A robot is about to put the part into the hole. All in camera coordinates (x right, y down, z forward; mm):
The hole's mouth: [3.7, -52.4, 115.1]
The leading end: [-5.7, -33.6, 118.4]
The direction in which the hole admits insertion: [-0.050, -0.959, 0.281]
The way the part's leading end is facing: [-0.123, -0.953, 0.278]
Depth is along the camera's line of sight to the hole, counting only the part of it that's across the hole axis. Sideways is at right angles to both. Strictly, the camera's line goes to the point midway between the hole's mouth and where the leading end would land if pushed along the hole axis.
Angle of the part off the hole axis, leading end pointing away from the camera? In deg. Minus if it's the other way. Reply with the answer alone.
0
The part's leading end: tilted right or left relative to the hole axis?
Left
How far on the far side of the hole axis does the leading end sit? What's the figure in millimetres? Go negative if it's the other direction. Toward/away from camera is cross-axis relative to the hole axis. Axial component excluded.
8.1
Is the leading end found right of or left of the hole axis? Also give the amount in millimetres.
10.4 mm left
